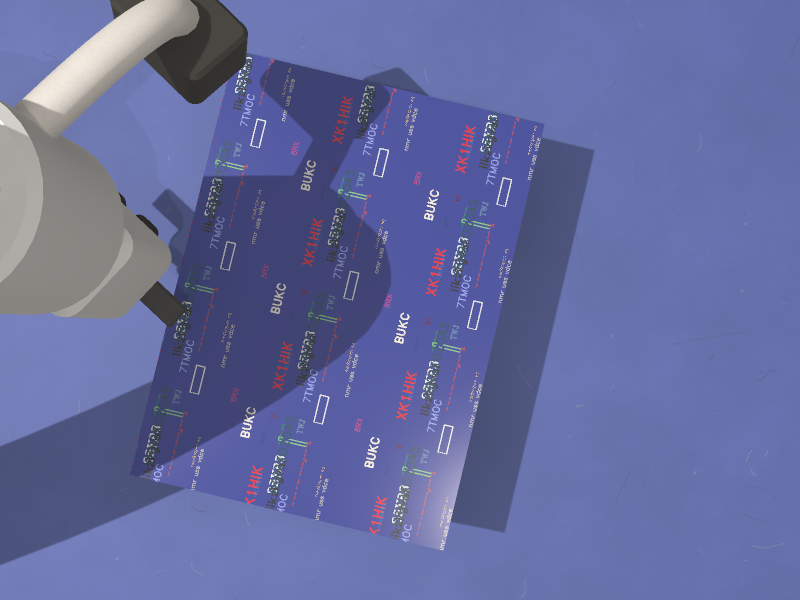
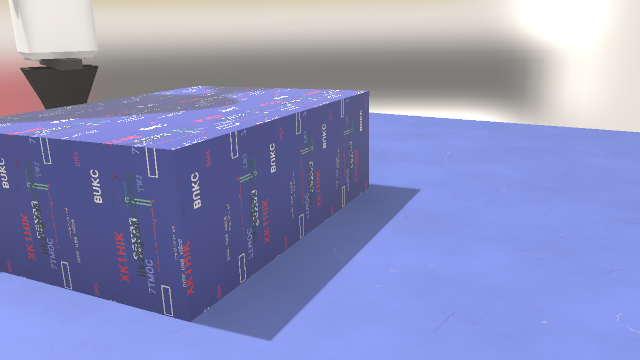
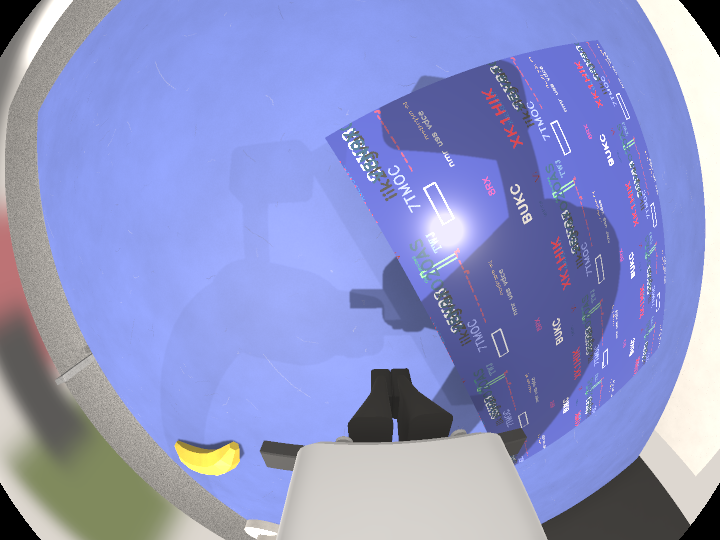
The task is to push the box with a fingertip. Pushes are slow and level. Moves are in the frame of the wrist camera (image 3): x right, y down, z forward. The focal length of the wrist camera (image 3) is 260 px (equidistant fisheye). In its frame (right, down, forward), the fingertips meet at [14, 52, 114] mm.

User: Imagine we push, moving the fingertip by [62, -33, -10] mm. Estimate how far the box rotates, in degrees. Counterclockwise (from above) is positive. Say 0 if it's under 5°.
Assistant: 0

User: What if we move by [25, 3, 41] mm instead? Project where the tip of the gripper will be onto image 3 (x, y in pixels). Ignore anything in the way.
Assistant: [422, 357]

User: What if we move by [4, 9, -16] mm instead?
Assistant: [401, 413]

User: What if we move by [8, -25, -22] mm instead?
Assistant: [419, 343]

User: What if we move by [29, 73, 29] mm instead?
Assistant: [422, 453]
